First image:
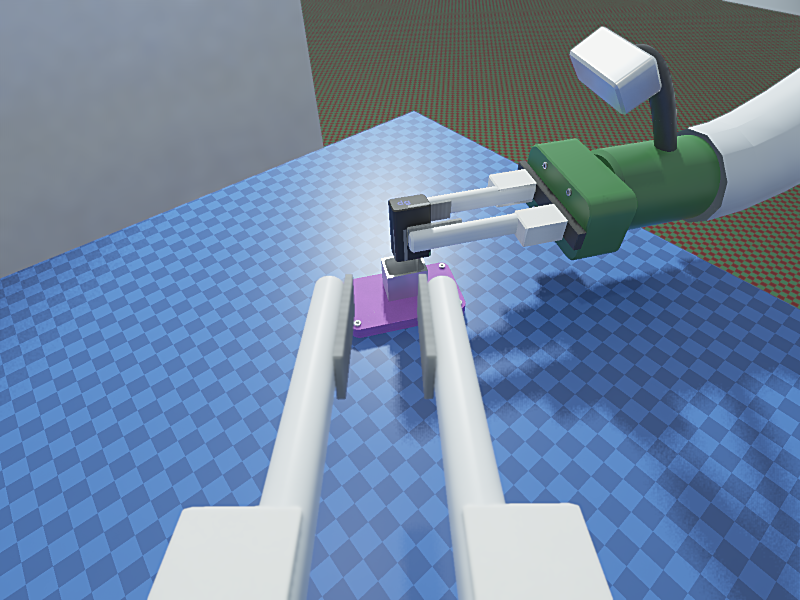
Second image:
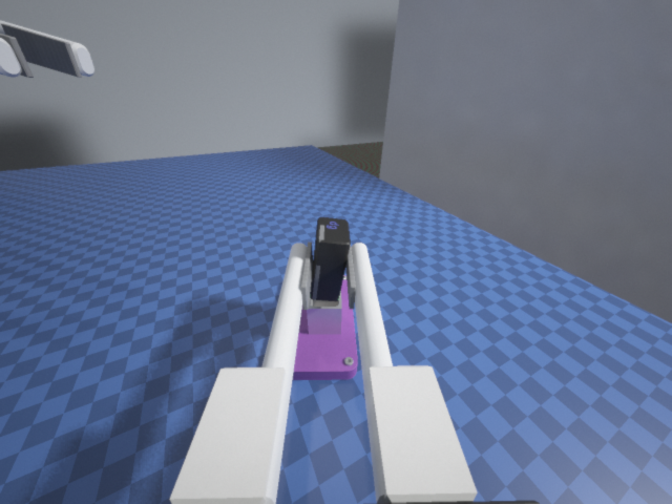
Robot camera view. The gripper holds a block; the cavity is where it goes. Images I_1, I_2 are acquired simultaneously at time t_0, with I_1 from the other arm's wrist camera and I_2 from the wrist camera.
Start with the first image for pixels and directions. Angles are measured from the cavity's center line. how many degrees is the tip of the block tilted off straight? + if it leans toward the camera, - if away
+7°
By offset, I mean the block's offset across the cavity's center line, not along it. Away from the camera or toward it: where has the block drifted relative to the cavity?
Away from it
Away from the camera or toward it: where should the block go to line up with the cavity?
Toward it
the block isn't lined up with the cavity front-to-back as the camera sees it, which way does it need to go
forward, toward the camera
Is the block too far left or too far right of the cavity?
right
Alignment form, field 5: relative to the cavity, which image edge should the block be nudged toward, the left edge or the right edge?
Left edge
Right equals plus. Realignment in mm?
-5.0 mm
